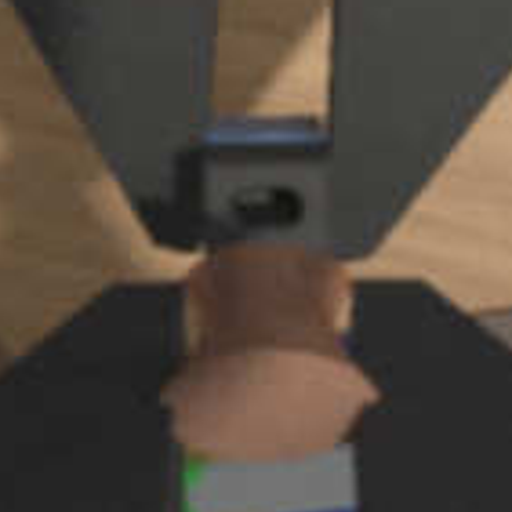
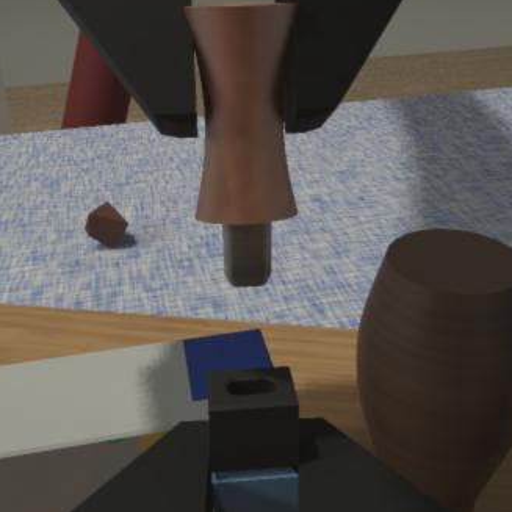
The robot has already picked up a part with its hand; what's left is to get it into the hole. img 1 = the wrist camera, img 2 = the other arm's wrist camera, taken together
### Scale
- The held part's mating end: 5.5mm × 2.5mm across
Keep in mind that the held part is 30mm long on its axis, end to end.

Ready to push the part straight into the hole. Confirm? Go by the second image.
Yes. It's lined up and straight, so guide it straight in.
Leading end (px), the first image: [266, 252]
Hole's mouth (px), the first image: [266, 208]
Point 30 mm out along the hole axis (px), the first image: [267, 320]
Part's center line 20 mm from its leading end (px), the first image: [267, 340]
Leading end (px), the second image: [248, 282]
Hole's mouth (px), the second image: [251, 385]
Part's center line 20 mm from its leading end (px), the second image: [243, 110]
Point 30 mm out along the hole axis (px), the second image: [244, 146]
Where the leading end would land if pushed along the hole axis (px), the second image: [251, 385]
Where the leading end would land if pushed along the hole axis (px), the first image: [266, 208]
